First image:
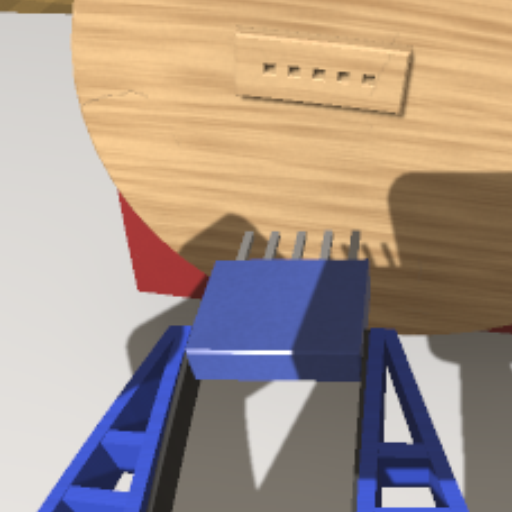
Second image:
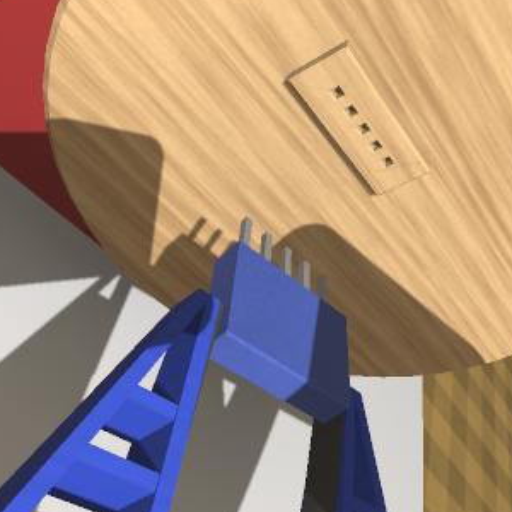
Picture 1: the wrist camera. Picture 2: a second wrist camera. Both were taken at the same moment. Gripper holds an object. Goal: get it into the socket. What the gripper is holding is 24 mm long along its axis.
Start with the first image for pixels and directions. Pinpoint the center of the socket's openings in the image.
(319, 75)
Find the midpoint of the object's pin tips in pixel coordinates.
(302, 234)
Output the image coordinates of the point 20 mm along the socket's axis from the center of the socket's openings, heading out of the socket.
(297, 163)
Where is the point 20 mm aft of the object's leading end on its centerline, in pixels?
(278, 342)
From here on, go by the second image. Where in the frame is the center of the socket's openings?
(363, 129)
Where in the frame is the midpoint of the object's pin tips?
(286, 250)
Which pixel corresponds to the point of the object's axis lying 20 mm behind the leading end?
(280, 357)
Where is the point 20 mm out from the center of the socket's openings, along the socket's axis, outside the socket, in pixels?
(353, 214)
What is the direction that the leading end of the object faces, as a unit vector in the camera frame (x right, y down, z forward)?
[-0.12, -0.65, 0.75]
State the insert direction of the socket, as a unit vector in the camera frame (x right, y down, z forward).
[0.01, -0.72, 0.70]
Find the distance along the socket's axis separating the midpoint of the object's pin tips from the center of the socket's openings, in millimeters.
19.6 mm
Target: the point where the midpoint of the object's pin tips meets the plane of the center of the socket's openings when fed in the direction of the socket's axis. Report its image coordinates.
(304, 166)
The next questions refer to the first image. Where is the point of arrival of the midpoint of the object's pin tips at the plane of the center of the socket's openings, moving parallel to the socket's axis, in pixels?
(320, 143)
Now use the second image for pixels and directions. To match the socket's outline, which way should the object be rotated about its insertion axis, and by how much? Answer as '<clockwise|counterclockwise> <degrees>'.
clockwise 9
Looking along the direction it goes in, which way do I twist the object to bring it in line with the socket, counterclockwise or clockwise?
Twist it 9° clockwise.
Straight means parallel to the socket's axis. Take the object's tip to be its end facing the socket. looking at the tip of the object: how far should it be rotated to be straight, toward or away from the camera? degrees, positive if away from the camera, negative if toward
-6°
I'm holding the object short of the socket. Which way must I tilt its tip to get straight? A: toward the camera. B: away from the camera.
A
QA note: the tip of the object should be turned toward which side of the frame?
Right
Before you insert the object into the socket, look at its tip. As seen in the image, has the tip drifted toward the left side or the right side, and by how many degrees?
The left side, 6 degrees
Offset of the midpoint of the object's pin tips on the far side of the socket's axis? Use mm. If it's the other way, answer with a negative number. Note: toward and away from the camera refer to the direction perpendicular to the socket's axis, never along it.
8.9
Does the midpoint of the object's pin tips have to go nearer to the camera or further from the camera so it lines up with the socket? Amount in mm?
Nearer, 8.9 mm
